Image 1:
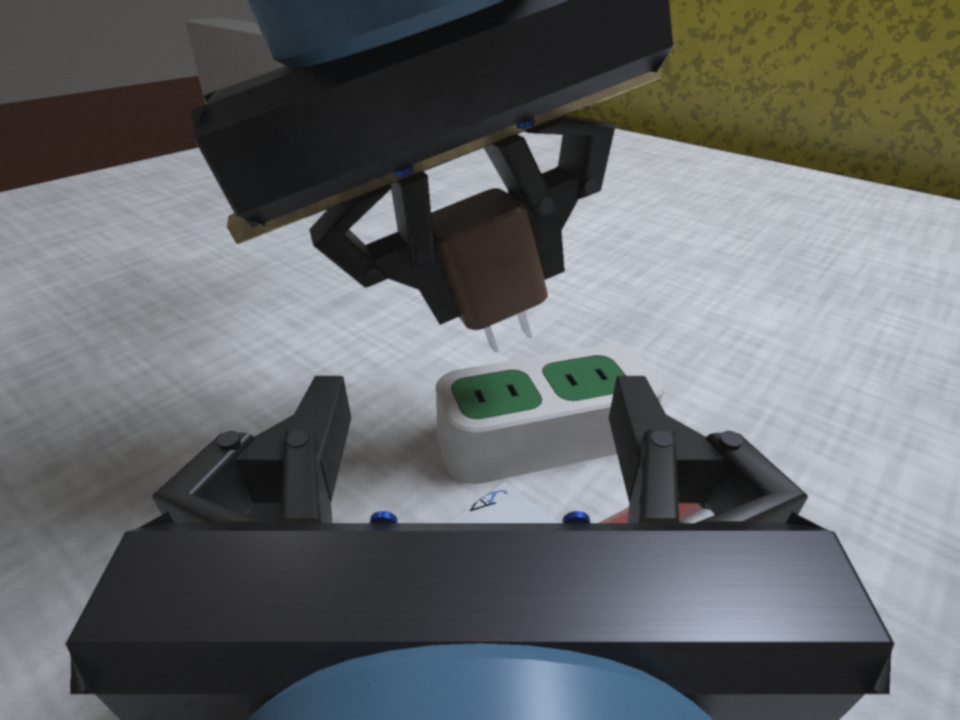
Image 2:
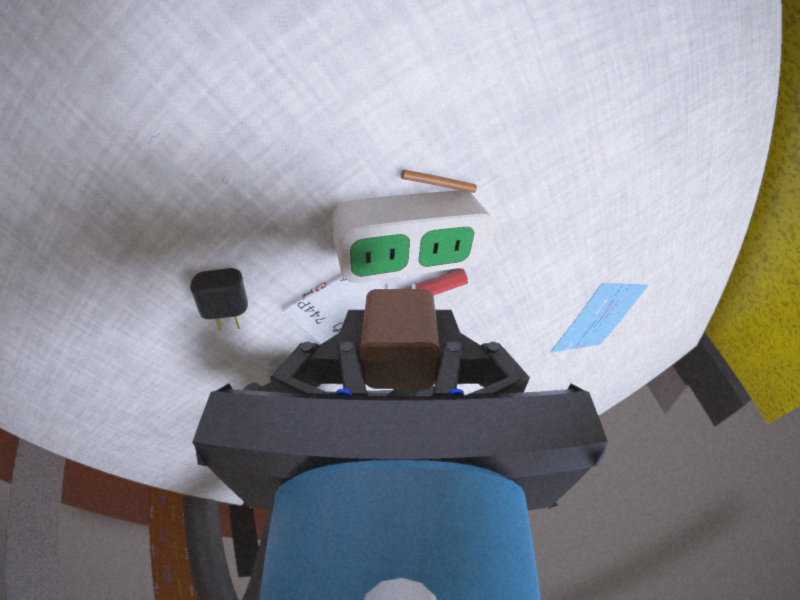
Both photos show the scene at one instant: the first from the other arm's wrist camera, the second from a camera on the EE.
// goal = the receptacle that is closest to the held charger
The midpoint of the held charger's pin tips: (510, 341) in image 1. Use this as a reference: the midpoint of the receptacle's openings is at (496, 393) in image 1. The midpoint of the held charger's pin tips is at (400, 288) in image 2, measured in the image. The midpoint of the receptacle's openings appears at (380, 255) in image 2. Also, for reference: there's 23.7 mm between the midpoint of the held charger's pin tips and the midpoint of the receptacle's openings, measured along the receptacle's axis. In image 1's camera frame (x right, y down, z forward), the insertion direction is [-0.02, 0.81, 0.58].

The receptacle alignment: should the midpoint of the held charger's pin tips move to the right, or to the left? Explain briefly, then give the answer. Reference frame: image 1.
Tip at (510, 341), receptacle at (496, 393)
Gap along the axis ≈ 23.7 mm
Pushed straight in, it lands at (507, 394)
Its miss has a component of 11.7 px to the right
Scale that way ≈ 2.7 px/mm
Offset = 11.7 / 2.7 = 4.3 mm
Answer: left

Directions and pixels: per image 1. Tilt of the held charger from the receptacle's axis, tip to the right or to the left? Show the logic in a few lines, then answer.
Tip at (510, 341)
30 mm back along its center line: (487, 265)
If it were straight, that would be at (515, 263)
The difference has a component of 27.9 px to the left
At about 3.14 px/mm, that's 27.9 / 3.14 = 8.9 mm
Its back end leans asin(8.9 / 30) = 17° that way, so its tip points to the right
Answer: right
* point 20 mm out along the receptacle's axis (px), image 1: (497, 348)
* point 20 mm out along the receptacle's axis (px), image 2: (390, 281)
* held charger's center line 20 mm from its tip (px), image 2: (400, 317)
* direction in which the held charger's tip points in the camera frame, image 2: [0.00, -0.64, 0.77]
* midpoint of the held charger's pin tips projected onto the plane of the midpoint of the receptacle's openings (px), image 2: (387, 258)

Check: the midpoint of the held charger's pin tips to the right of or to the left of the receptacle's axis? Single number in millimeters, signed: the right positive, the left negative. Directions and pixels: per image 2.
3.0

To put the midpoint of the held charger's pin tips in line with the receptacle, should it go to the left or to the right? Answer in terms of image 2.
left
